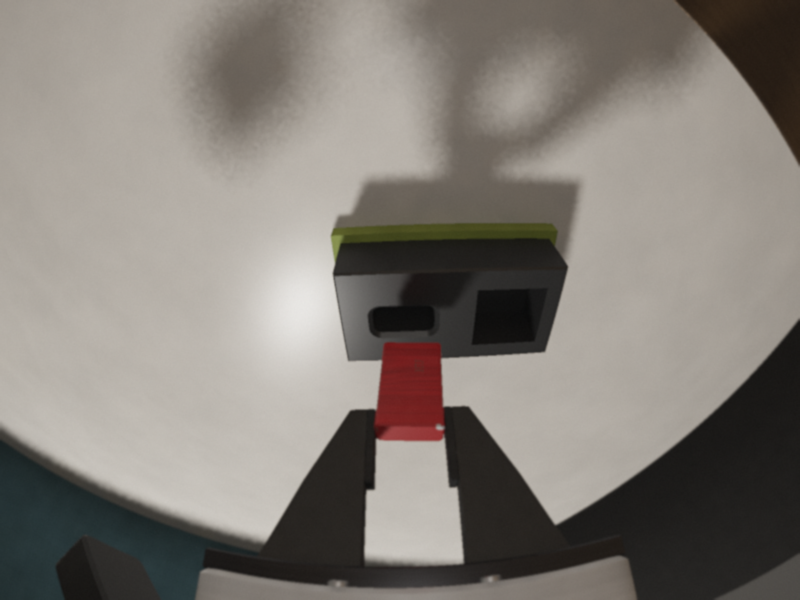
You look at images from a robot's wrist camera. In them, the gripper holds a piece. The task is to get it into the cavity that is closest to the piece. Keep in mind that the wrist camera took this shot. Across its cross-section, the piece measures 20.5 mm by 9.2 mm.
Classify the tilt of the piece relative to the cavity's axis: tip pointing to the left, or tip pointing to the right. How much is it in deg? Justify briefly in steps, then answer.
Tip at [412, 350]
30 mm back along its center line: [409, 419]
If it were straight, that would be at [415, 419]
The difference has a component of 5.3 px to the left
At about 3.27 px/mm, that's 5.3 / 3.27 = 1.6 mm
Its tail end leans asin(1.6 / 30) = 3° that way, so its tip points to the right
Final answer: 3 degrees right
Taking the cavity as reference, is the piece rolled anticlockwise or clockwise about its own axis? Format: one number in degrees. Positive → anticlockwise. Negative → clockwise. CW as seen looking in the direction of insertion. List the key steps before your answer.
Across its tip, its midline runs from [385, 350] to [439, 350]
Matched to the cavity, that would run from [385, 350] to [439, 350]
So it's rolled about 0°
Final answer: 0
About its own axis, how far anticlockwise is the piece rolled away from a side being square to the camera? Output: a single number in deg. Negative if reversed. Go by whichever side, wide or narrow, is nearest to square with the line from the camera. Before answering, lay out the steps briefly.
Across its tip, its midline runs from [385, 350] to [439, 350]
Square to the camera, that would run from [385, 349] to [439, 351]
So it's rolled about 2° anticlockwise
Final answer: 2
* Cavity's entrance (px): [403, 322]
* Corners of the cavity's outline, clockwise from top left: [371, 309], [435, 307], [434, 333], [374, 335]
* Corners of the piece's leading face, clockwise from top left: [384, 342], [439, 342], [438, 358], [386, 358]
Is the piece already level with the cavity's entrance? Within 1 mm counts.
No
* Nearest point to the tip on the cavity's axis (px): [404, 348]
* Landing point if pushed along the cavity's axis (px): [410, 324]
